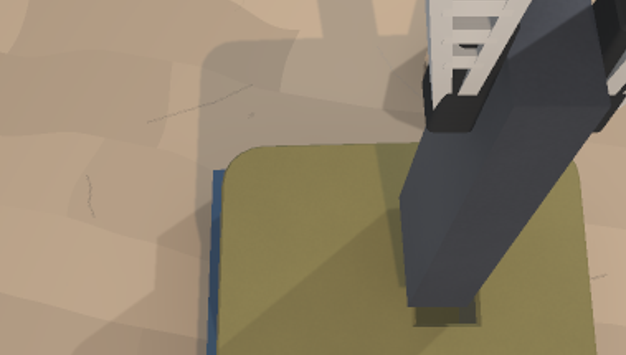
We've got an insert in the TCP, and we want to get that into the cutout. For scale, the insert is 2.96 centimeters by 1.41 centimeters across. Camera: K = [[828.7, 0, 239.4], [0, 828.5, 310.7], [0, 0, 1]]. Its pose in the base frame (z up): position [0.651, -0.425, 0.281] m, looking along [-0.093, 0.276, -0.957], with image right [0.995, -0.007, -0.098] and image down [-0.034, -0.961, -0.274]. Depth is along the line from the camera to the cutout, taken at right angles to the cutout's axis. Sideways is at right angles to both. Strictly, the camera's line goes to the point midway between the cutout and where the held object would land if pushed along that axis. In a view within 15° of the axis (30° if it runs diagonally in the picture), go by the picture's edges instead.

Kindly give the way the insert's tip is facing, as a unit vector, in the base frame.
[-0.10, -0.08, -0.99]

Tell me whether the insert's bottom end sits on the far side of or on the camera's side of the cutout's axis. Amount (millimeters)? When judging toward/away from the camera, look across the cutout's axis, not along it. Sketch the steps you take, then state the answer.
Tip at (432, 250), cutout at (443, 264)
Gap along the axis ≈ 2.9 mm
Pushed straight in, it lands at (430, 254)
Its miss has a component of 4.6 px away from the camera
Scale that way ≈ 3.82 px/mm
Offset = 4.6 / 3.82 = 1.2 mm
Answer: far side, 1.2 mm

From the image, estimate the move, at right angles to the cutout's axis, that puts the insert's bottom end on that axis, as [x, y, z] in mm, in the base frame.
[3.0, -2.7, 0.0]

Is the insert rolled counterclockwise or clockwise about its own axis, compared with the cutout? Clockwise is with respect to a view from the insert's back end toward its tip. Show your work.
Across its tip, its midline runs from (403, 250) to (461, 250)
Matched to the cutout, that would run from (403, 249) to (461, 251)
So it's rolled about 2° counterclockwise
Answer: counterclockwise

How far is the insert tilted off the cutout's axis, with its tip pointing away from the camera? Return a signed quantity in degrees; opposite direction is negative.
-7

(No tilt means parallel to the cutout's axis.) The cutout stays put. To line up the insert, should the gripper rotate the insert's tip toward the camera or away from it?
Rotate the tip 7° away from the camera.

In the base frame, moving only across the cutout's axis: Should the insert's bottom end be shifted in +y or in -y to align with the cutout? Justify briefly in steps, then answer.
Move right ≈ 3.9 mm, along [0.92, -0.40, 0.00]
Move away from the camera ≈ -1.2 mm, along [0.40, 0.92, 0.00]
y: 3.9 × -0.4 + -1.2 × 0.92 = -2.7 mm
Answer: -y

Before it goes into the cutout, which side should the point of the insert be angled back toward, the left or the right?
It should be angled back toward the right.

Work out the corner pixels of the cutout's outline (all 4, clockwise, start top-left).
(412, 208), (470, 207), (477, 322), (416, 322)

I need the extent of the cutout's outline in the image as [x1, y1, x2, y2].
[412, 207, 477, 322]

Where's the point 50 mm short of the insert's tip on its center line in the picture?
(489, 138)

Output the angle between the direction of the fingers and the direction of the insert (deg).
0 degrees

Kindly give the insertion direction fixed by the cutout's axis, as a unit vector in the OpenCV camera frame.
[0.10, 0.27, 0.96]

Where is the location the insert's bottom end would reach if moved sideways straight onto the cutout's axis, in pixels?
(445, 260)
